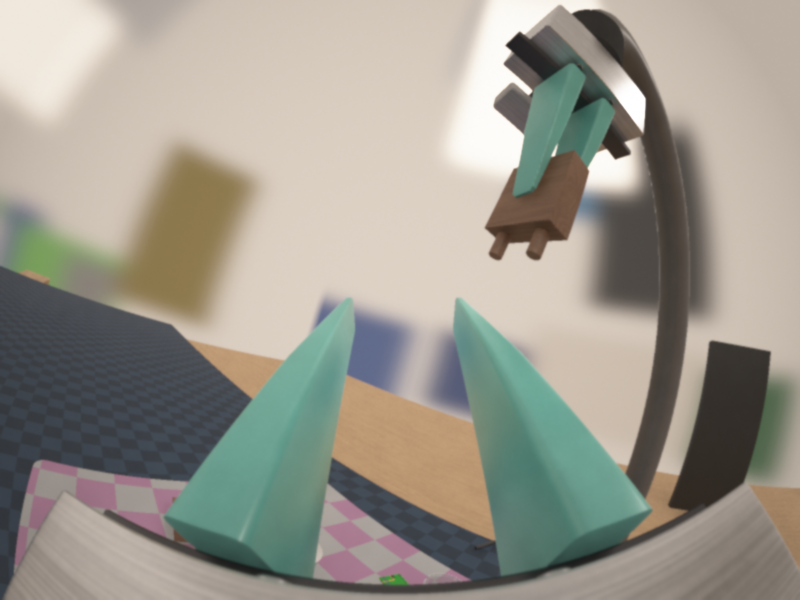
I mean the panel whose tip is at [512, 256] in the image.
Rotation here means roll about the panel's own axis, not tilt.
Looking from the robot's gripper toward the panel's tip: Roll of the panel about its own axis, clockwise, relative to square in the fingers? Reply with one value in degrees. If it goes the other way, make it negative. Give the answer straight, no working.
-7
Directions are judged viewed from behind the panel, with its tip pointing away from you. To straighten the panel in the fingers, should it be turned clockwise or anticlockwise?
clockwise
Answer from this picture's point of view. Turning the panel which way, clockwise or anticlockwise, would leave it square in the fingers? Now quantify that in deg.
anticlockwise, 7°
